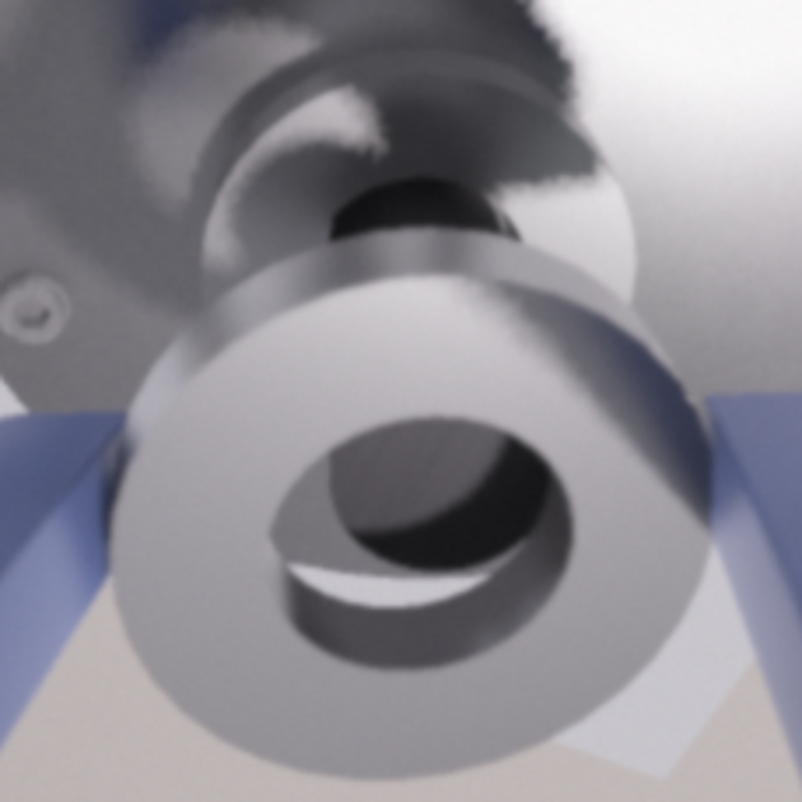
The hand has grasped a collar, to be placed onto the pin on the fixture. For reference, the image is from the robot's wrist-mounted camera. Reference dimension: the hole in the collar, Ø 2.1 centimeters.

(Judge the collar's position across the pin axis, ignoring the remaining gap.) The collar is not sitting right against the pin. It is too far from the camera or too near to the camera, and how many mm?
Too near to the camera, by 4.1 mm.
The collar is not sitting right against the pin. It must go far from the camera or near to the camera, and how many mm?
Far from the camera, by 4.1 mm.
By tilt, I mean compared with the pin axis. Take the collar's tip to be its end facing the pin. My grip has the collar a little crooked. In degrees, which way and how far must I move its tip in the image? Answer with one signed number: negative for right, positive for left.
-5.5°
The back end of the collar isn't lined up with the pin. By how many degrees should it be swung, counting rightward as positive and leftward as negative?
-5.5°
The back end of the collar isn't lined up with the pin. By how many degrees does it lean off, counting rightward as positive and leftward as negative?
+5.5°
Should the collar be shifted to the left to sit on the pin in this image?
No
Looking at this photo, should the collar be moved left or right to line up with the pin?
It should be moved right.
